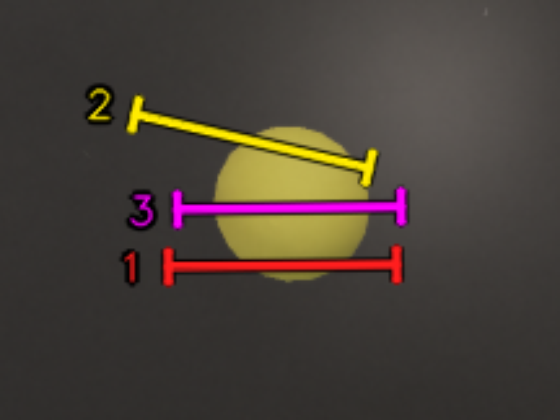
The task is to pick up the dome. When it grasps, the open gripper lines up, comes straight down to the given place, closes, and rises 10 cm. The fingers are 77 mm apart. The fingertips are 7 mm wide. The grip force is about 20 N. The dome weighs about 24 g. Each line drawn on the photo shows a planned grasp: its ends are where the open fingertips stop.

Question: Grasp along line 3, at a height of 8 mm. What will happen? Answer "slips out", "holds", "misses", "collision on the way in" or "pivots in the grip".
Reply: holds
